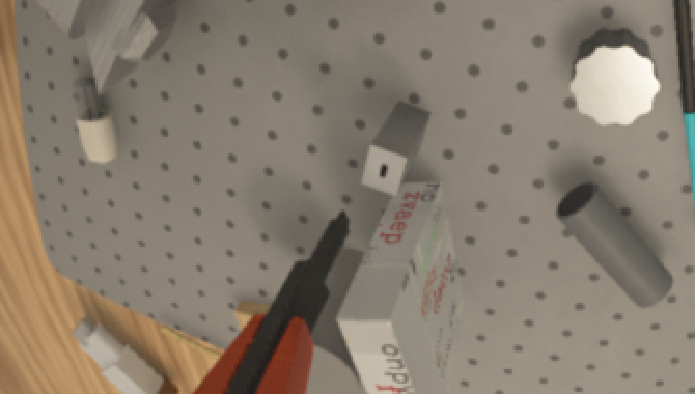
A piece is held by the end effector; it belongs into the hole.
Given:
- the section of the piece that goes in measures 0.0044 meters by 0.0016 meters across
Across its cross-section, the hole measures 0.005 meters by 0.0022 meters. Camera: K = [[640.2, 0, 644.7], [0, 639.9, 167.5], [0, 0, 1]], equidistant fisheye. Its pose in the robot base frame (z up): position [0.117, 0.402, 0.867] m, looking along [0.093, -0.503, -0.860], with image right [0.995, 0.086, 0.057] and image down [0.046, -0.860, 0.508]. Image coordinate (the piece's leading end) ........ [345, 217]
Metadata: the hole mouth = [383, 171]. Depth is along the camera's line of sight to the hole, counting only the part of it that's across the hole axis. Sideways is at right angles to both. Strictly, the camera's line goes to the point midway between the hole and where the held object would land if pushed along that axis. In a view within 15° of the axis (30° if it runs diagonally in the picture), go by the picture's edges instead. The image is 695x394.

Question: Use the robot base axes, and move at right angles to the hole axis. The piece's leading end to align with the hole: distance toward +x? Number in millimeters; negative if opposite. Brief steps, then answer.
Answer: Move to the right ≈ 3.3 mm, along [0.84, -0.54, 0.00]
Move away from the viewer ≈ 0.7 mm, along [-0.54, -0.84, 0.00]
x: 3.3 × 0.84 + 0.7 × -0.54 = 2.4 mm
Answer: 2.4
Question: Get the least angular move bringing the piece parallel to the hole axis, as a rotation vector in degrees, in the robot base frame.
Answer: [0, 0, 0]
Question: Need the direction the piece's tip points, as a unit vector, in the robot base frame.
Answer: [0.00, 0.00, -1.00]
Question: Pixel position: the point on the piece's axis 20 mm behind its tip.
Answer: [319, 264]
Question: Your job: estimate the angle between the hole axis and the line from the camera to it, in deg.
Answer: 36
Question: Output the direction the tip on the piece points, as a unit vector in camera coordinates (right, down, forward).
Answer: [-0.06, -0.51, 0.86]
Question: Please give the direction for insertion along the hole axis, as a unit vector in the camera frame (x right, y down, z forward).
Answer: [-0.06, -0.51, 0.86]
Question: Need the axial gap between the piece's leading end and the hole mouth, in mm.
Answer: 28.0
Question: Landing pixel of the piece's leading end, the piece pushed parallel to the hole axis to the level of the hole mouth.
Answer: [375, 164]
